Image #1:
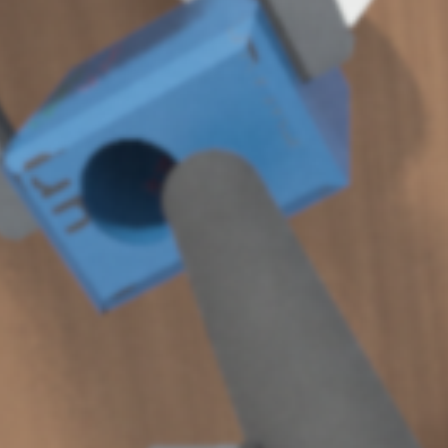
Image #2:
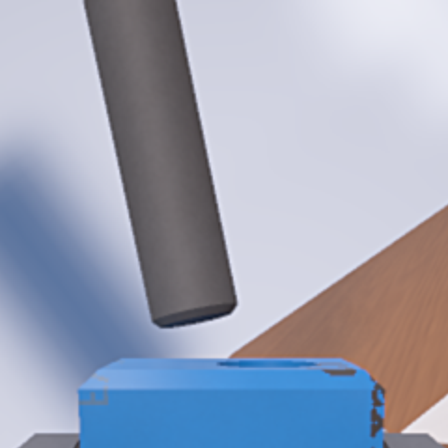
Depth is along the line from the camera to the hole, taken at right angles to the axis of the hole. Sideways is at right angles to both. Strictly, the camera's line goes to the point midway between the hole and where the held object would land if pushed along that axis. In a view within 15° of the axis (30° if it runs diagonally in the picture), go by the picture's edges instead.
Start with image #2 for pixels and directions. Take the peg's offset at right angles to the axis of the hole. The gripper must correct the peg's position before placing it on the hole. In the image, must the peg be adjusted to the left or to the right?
To the right
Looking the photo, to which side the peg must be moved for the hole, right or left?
Right
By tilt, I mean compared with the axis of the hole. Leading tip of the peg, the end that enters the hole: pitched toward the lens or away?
Toward the lens
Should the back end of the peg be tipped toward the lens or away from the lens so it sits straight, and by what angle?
Toward the lens, 6°
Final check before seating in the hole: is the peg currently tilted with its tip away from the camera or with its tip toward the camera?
It is tilted with its tip 6° toward the camera.
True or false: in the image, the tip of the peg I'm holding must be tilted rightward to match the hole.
False
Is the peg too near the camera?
No
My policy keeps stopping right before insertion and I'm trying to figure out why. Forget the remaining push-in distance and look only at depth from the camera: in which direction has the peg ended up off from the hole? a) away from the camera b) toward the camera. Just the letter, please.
a
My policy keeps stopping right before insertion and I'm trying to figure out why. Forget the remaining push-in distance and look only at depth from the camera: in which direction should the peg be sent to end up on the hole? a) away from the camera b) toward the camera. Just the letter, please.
b
